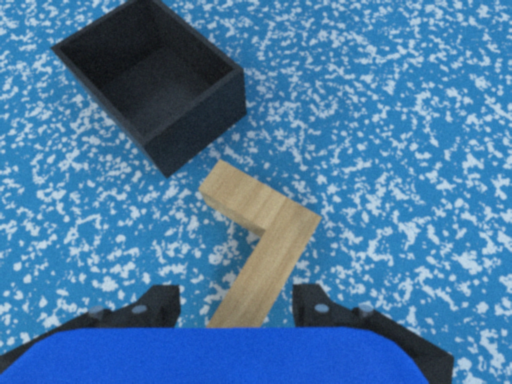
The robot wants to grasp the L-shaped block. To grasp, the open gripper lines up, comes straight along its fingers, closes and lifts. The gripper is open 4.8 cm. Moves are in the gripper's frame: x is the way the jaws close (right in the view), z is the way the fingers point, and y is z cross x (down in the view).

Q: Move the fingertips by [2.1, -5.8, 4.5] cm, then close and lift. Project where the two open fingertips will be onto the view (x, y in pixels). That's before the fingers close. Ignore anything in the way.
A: [233, 156] and [321, 156]

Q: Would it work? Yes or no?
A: No

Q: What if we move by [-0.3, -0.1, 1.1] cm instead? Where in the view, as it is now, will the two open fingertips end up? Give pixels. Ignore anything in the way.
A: [181, 284] and [283, 284]

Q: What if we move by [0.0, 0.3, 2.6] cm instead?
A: [193, 278] and [286, 277]

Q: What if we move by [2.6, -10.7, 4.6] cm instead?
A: [242, 64] and [333, 63]

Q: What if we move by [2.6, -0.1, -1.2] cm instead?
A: [239, 311] and [362, 310]

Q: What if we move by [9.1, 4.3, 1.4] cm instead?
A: [374, 363] and [470, 362]
